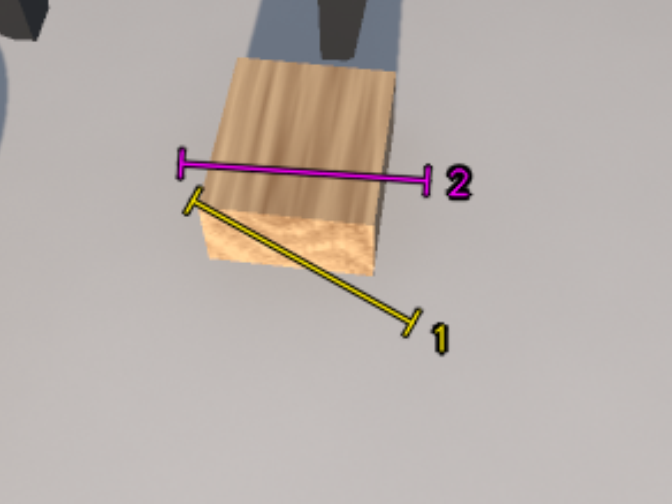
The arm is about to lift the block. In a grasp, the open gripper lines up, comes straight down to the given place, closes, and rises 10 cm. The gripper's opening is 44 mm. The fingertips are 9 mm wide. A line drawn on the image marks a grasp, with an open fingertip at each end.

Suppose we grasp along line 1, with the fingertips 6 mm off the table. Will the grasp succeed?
No.
